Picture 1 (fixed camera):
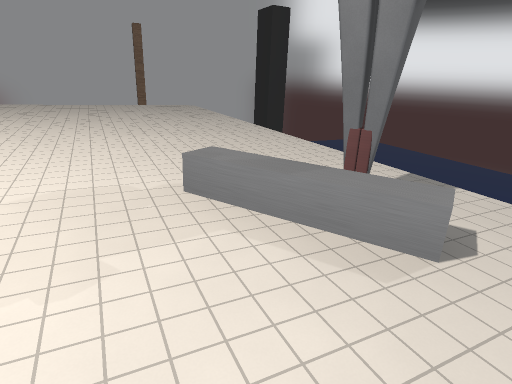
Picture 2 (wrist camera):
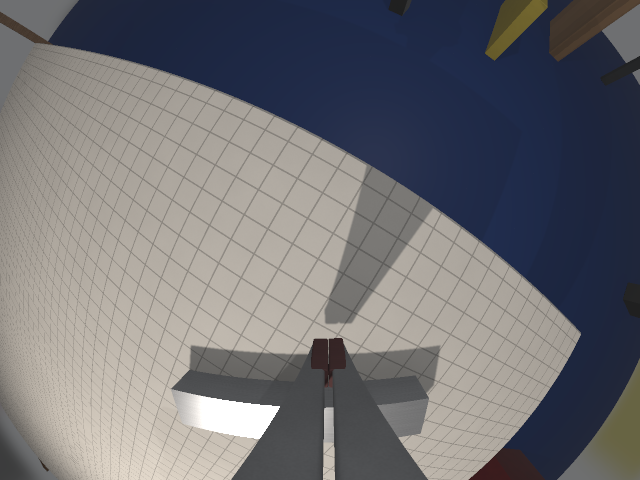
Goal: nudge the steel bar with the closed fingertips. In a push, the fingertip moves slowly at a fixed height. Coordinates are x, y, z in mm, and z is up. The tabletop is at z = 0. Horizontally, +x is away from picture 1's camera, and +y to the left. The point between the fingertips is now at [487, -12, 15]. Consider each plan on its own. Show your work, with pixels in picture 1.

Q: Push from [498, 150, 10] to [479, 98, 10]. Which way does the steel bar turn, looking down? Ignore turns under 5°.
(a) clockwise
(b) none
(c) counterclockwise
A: Center of mass: [298, 190]
Path: [134, 170] to [200, 180]
Looking along the push, its line passes 1 mm left of the center of mass.
That leaves almost no lever to turn it.
Answer: b

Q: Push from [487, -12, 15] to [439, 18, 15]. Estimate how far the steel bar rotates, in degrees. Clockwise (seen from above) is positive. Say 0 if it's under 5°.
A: Center of mass: [298, 190]
Path: [355, 176] to [328, 197]
Looking along the push, its line passes 21 mm left of the center of mass.
Pushing on the left turns it clockwise.
Answer: 16

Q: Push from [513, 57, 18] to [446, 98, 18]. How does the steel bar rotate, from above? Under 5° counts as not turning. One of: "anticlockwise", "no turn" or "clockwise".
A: Center of mass: [298, 190]
Path: [259, 160] to [190, 184]
Looking along the push, its line passes 51 mm right of the center of mass.
Pushing on the right turns it counterclockwise.
Answer: anticlockwise

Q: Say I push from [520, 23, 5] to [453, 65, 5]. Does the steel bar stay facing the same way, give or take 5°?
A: Center of mass: [298, 190]
Path: [300, 175] to [247, 202]
Looking along the push, its line passes 26 mm right of the center of mass.
Pushing on the right turns it counterclockwise.
Answer: No

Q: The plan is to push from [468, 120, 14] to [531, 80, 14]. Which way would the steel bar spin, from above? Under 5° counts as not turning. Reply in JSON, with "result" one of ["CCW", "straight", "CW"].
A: Center of mass: [298, 190]
Path: [164, 178] to [231, 158]
Looking along the push, its line passes 80 mm left of the center of mass.
Pushing on the left turns it clockwise.
Answer: {"result": "CW"}
